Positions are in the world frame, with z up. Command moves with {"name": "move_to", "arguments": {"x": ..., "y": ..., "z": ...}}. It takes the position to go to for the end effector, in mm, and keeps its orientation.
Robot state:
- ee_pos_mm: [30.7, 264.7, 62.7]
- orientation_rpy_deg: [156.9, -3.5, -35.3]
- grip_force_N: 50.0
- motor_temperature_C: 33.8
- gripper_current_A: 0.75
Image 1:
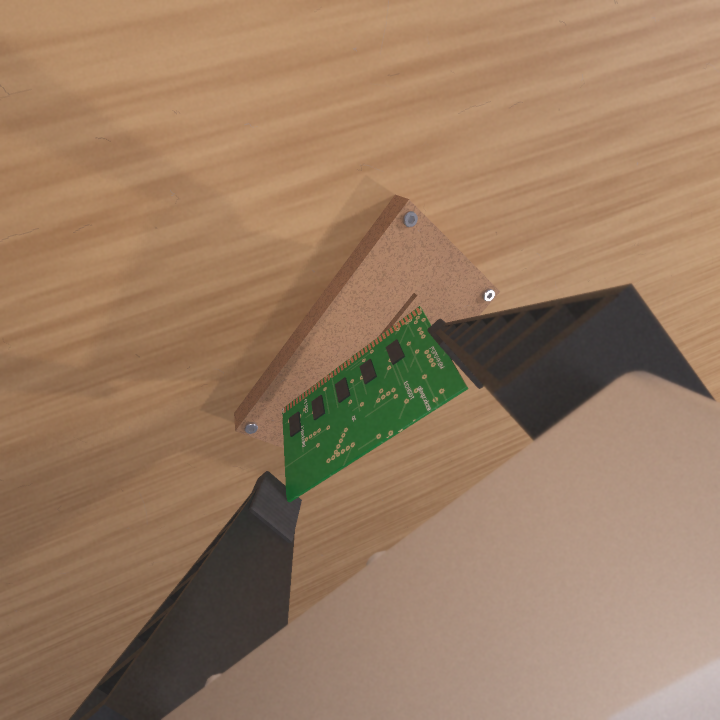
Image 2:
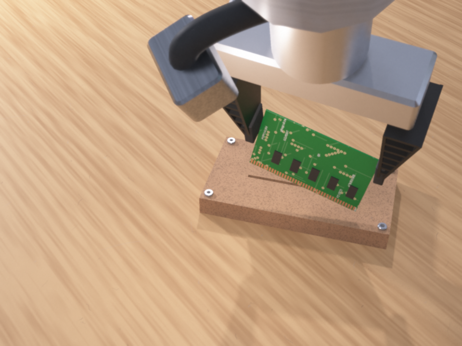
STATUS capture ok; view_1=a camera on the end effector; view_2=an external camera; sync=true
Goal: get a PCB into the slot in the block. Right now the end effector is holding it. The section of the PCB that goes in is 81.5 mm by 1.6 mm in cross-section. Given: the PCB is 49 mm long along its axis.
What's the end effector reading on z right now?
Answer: 62.7 mm
